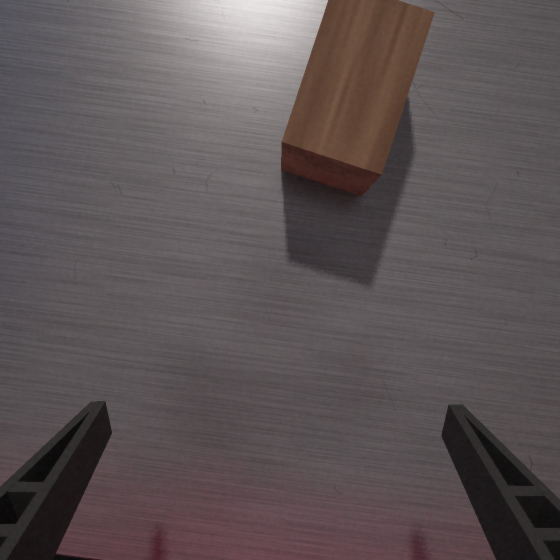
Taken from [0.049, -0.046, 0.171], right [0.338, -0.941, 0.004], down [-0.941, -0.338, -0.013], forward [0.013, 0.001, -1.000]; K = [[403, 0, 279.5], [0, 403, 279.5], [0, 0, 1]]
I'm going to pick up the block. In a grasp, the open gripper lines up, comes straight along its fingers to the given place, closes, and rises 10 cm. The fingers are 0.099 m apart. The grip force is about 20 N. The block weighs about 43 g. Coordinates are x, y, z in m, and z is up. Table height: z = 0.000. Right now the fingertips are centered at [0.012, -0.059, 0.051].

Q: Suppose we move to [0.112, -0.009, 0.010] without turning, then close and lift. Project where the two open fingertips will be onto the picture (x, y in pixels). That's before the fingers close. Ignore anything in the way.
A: [120, 103] and [367, 106]

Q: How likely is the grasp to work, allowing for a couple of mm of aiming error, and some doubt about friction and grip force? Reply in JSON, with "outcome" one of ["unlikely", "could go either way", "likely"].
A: {"outcome": "unlikely"}

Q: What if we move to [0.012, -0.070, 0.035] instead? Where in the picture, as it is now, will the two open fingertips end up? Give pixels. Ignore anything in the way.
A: [159, 412] and [454, 414]

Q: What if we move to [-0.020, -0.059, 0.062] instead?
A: [51, 541] and [421, 544]

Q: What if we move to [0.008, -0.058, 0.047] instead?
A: [104, 423] and [429, 426]
